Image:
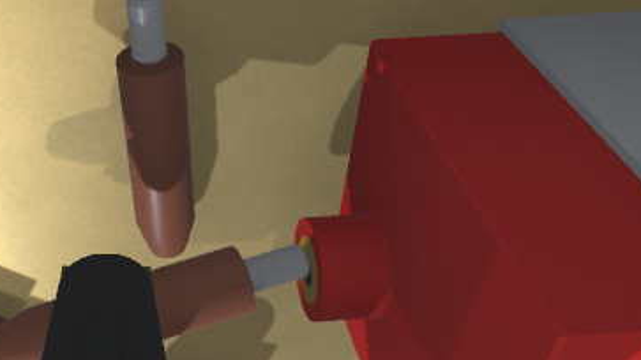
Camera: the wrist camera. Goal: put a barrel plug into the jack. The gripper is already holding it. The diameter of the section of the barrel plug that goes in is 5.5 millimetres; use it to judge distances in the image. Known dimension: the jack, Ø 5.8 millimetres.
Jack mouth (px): (307, 269)
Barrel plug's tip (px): (305, 258)
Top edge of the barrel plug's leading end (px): (301, 247)
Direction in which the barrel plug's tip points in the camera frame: [0.95, -0.27, 0.14]
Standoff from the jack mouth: 2 mm
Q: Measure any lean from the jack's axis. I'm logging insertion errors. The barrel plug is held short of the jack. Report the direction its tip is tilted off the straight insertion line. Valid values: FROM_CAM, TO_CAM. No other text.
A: FROM_CAM
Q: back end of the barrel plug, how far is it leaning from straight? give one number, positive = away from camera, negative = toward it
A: -4°
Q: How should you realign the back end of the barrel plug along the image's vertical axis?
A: Tilt it up
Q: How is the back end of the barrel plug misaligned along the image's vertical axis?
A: Tilted down
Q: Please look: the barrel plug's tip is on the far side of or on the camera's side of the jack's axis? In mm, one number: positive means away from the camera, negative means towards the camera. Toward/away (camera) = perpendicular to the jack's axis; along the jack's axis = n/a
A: -8
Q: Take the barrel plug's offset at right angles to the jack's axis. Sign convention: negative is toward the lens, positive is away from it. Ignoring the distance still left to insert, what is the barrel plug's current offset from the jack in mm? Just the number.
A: -8
